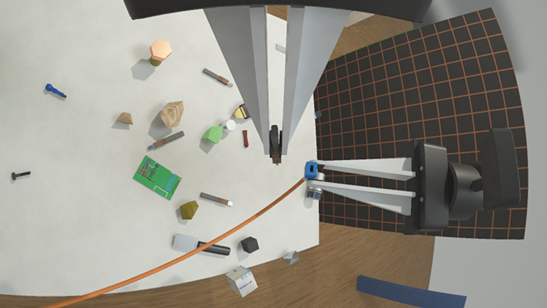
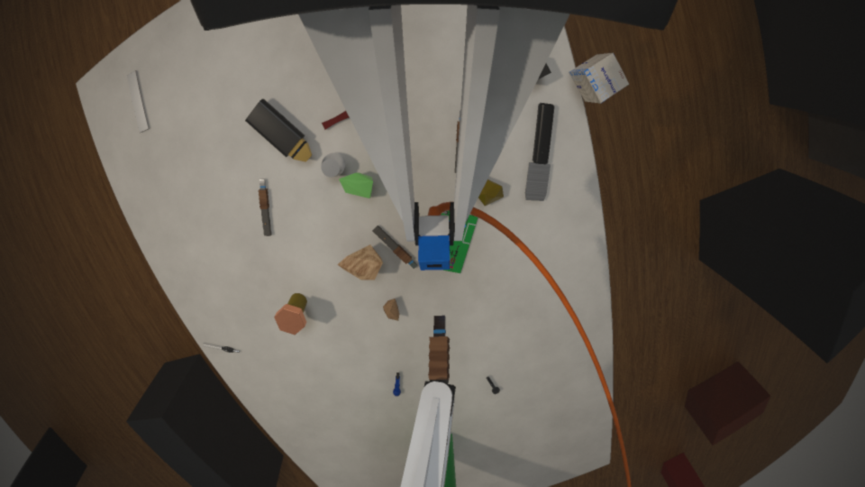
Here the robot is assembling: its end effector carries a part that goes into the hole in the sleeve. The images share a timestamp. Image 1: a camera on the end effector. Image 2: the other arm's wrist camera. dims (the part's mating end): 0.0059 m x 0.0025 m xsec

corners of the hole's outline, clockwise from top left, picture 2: (426, 264), (441, 264), (442, 267), (427, 267)
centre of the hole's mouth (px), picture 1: (311, 168)
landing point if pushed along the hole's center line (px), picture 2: (439, 290)
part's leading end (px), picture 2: (439, 316)
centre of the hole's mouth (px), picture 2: (434, 265)
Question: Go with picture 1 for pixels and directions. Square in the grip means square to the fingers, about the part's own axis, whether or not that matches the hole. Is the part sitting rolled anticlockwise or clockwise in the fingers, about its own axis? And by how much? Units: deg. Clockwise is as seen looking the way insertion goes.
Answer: Unclear from this view: probably between 15° clockwise and 23° anticlockwise. I'd look again from closer, or from another side.
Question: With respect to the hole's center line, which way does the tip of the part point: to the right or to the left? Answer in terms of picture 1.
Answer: right
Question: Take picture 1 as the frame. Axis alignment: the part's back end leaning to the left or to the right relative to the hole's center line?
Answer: left
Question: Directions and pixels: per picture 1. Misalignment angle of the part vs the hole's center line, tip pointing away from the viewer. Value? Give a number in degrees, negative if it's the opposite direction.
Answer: -1
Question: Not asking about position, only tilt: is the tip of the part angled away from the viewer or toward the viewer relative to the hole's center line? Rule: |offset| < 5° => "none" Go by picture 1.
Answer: none
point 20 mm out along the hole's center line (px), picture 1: (315, 162)
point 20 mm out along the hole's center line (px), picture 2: (434, 308)
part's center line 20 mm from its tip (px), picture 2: (439, 354)
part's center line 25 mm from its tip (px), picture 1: (276, 152)
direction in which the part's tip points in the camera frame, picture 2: [0.02, -0.91, 0.43]
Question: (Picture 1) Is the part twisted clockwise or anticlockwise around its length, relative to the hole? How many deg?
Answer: Hard to tell from this view: probably between 3° anticlockwise and 41° anticlockwise. I'd look again from closer, or from another side.
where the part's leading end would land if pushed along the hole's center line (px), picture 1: (277, 166)
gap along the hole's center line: 1.39 cm
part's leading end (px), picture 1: (277, 162)
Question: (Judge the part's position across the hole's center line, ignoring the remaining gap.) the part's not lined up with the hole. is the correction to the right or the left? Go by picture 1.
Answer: to the right
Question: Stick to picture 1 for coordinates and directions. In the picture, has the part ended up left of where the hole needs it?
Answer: Yes
